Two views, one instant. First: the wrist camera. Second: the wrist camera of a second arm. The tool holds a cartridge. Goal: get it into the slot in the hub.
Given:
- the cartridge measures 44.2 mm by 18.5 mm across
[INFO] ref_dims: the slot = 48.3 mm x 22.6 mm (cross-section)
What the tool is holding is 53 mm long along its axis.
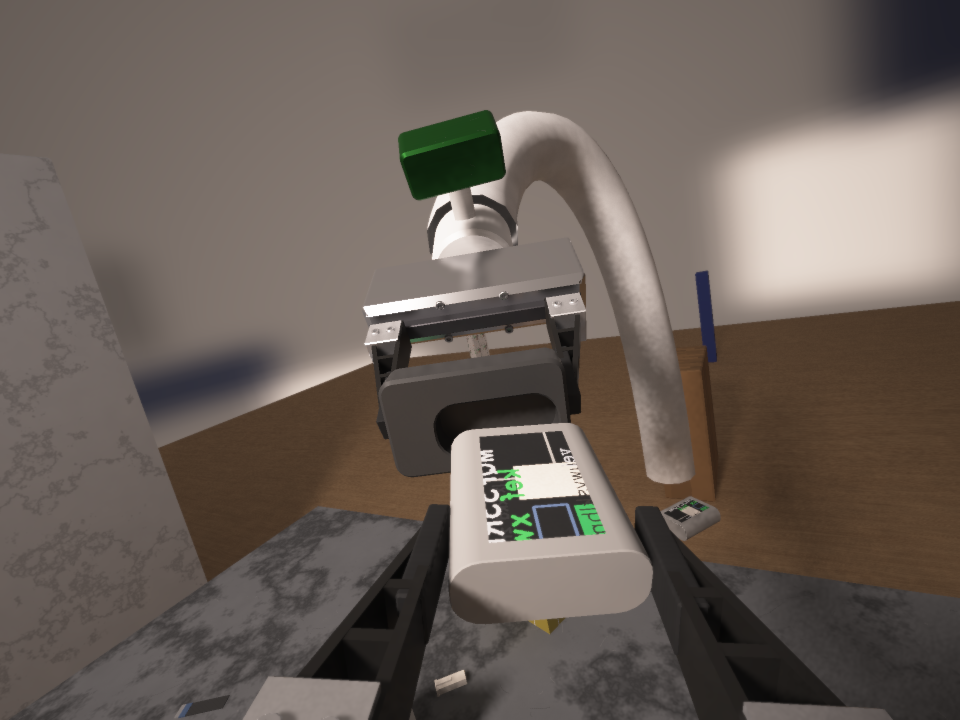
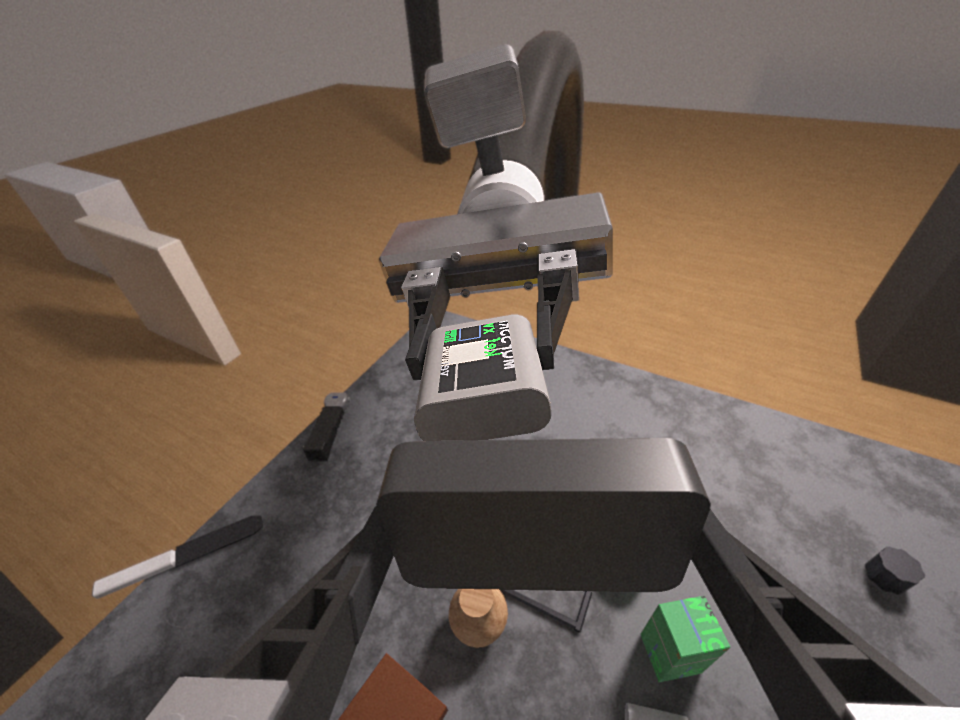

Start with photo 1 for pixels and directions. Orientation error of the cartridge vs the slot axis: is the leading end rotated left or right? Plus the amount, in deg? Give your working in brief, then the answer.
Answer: Leading end at (519, 450)
50 mm back along its center line: (549, 576)
If it were straight, that would be at (529, 561)
The difference has a component of 19.6 px right
At about 4.56 px/mm, that's 19.6 / 4.56 = 4.3 mm
Its rear end leans asin(4.3 / 50) = 5° that way, so its leading end points left
Answer: left, 5°

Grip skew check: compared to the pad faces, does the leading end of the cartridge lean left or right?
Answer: left

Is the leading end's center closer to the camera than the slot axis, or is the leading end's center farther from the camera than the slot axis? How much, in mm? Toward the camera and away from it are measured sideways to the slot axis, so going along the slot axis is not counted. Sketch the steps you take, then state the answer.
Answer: Photo 1: leading end at (519, 450), slot at (497, 426)
Photo 2: leading end at (482, 419), slot at (507, 498)
Let g be the gap along the axis, d the offset away from photo 1's camera, and s the offset to the right in photo 1
s ≈ 7.5 mm
In photo 1 it looks 7.5 mm out along the axis: 0.43 g + 0.9 d - 0.05 s = 7.5
In photo 2 it looks 24.0 mm out along the axis: 0.81 g - 0.58 d - 0.09 s = 24.0
Solving: g = 27.4 mm, d = -4.3 mm
Answer: closer, 4.3 mm

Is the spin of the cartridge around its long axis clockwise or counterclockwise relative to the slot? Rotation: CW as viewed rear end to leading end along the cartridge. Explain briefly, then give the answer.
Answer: Across its leading end, its midline runs from (451, 455) to (585, 445)
Matched to the slot, that would run from (452, 461) to (585, 439)
So it's rolled about 6° clockwise
Answer: clockwise

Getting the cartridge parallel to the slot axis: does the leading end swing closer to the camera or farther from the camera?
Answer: farther
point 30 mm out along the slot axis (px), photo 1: (496, 467)
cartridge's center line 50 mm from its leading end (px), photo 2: (480, 343)
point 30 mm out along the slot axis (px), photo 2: (507, 420)
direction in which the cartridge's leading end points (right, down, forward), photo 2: [0.01, 0.52, -0.86]
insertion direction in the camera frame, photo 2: [-0.06, 0.60, -0.80]
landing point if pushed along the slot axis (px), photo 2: (477, 490)
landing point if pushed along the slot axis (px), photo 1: (515, 415)

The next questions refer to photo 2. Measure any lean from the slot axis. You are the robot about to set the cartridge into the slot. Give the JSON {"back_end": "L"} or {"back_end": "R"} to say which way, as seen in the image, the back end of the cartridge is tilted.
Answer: {"back_end": "L"}

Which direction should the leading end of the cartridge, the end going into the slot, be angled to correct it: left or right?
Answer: left

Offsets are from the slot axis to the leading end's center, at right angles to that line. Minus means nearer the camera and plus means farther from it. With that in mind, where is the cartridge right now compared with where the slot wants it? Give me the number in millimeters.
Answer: -2.9 mm

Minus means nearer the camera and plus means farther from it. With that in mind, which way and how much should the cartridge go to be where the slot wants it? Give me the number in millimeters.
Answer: +2.9 mm

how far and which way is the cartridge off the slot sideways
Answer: 8.2 mm left
